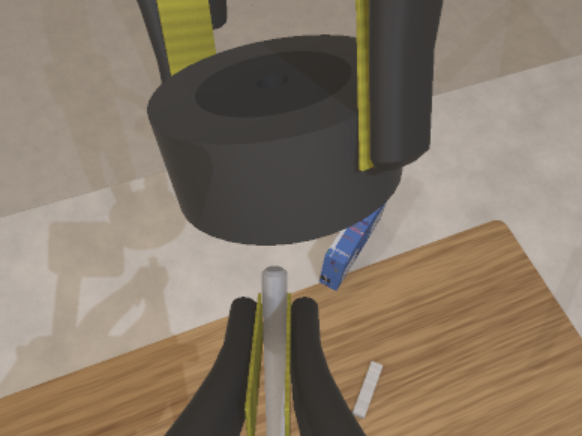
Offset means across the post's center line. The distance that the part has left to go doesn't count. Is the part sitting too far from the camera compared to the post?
Yes
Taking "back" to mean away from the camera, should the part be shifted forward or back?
forward
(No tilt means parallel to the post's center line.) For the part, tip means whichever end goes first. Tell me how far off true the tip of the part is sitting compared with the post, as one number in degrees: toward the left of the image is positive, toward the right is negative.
-9°
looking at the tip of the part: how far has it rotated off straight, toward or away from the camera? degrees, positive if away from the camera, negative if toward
+20°
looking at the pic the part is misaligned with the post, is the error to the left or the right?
to the right
